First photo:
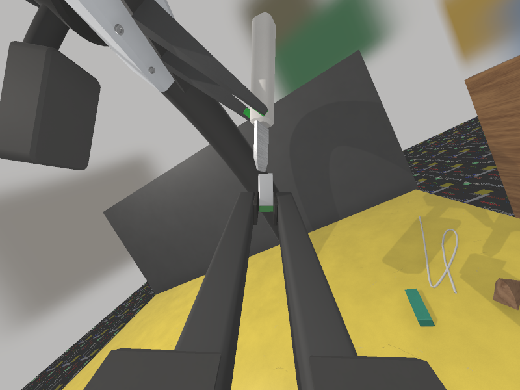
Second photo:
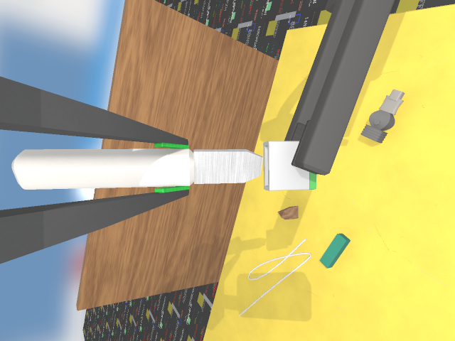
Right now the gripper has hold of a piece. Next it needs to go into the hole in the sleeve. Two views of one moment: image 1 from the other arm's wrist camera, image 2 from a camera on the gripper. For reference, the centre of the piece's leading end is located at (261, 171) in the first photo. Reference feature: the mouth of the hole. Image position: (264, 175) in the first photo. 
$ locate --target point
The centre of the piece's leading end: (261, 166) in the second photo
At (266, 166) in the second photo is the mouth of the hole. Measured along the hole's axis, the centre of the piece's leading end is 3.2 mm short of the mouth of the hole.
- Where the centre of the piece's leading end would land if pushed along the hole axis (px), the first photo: (261, 175)
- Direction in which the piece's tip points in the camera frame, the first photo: [-0.02, 1.00, -0.02]
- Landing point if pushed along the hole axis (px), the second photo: (267, 166)
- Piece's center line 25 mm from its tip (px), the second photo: (209, 167)
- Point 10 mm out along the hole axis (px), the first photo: (264, 161)
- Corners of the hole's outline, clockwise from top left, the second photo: (264, 146), (267, 145), (267, 186), (265, 185)
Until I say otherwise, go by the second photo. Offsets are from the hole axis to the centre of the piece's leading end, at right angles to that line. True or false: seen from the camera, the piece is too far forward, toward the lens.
True
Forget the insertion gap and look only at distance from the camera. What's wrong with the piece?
Too close to the camera.
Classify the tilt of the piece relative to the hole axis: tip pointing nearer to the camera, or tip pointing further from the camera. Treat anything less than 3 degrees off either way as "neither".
neither
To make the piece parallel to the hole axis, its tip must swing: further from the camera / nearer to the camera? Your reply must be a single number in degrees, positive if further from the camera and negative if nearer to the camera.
2
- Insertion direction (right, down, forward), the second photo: [0.99, -0.02, 0.17]
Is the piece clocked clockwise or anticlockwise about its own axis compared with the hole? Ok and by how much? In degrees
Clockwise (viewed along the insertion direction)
30 degrees clockwise
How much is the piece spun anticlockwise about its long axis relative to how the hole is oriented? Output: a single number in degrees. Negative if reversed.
-30
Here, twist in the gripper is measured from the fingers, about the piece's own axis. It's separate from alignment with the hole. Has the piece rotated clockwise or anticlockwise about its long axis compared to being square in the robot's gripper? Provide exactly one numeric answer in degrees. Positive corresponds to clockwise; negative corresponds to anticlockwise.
30
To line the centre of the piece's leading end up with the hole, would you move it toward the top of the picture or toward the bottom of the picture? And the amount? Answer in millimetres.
0 mm
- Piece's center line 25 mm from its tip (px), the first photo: (261, 135)
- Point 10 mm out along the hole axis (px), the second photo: (246, 166)
